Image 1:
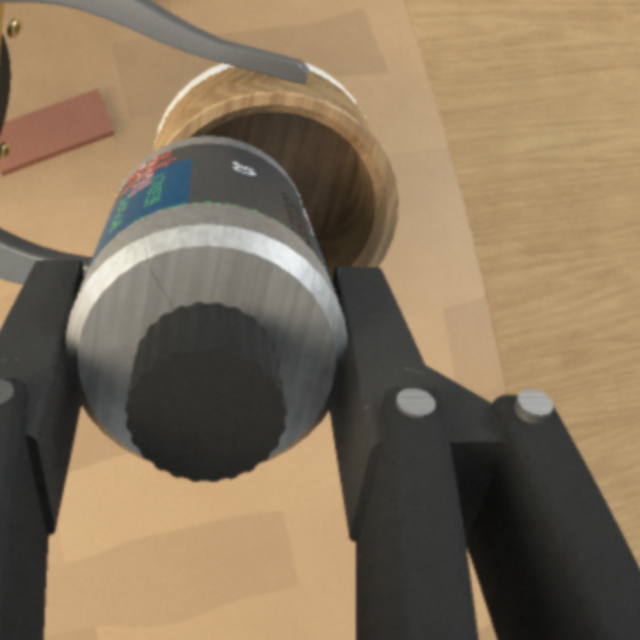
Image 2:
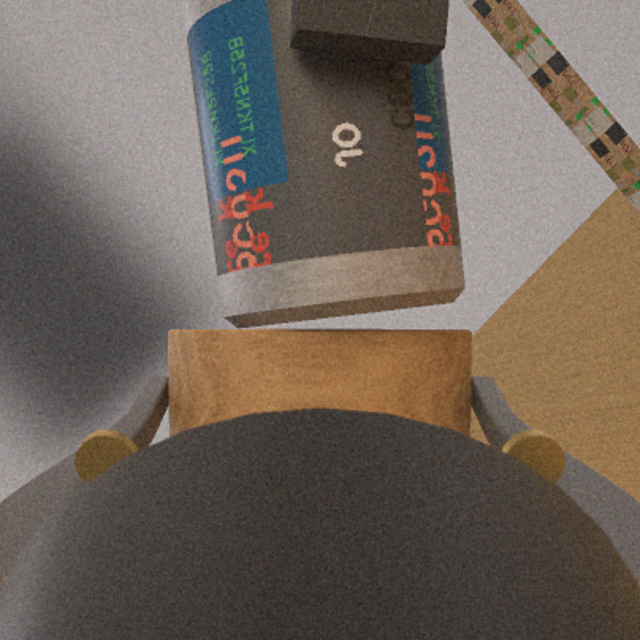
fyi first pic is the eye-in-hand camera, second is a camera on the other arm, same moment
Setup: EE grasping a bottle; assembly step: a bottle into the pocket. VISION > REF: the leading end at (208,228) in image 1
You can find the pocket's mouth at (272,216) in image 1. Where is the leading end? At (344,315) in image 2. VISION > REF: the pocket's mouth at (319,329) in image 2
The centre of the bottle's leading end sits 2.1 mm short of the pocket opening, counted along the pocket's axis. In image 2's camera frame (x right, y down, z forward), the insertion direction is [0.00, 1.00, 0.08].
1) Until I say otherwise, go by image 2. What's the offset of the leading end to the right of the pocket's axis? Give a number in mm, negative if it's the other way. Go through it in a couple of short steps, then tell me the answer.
Leading end at (344,315), pocket at (319,329)
Gap along the axis ≈ 2.1 mm
Pushed straight in, it lands at (344,329)
Its miss has a component of 24.9 px right
Scale that way ≈ 6.13 px/mm
Offset = 24.9 / 6.13 = 4.1 mm
Final answer: 4.1

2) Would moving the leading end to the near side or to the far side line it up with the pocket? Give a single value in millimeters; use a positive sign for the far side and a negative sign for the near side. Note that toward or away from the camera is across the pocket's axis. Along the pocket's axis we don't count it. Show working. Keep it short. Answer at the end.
Image 2: leading end at (344,315), pocket at (319,329)
Image 1: leading end at (208,228), pocket at (272,216)
Let g be the gap along the axis, d the offset away from image 2's camera, and s the offset to the right in image 2
s ≈ 4.1 mm
In image 2 it looks 2.2 mm out along the axis: 1.0 g = 2.2
In image 1 it looks -12.6 mm across the axis (right is positive): 0.93 d - 0.36 s = -12.6
Solving: g = 2.2 mm, d = -12.0 mm
Final answer: 12.0

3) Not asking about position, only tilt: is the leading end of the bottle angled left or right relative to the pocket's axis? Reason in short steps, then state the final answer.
Leading end at (344,315)
30 mm back along its center line: (322,120)
If it were straight, that would be at (345,119)
The difference has a component of 23.2 px left
At about 6.53 px/mm, that's 23.2 / 6.53 = 3.6 mm
Its tail end leans asin(3.6 / 30) = 7° that way, so its leading end points right
Final answer: right

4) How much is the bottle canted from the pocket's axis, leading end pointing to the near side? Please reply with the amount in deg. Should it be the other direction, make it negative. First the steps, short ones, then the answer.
Leading end at (344,315)
30 mm back along its center line: (322,120)
If it were straight, that would be at (345,119)
The difference has a component of 0.8 px to the near side
At about 1.63 px/mm, that's 0.8 / 1.63 = 0.5 mm
Its tail end leans asin(0.5 / 30) = 1° that way, so its leading end points to the far side
Final answer: -1
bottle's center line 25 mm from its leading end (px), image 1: (207,278)
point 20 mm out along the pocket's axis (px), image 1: (279,265)
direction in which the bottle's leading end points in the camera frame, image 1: [0.00, -0.47, 0.88]
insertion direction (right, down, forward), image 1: [0.01, -0.57, 0.82]
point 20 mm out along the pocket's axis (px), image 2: (319,210)
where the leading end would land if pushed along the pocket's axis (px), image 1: (208,223)
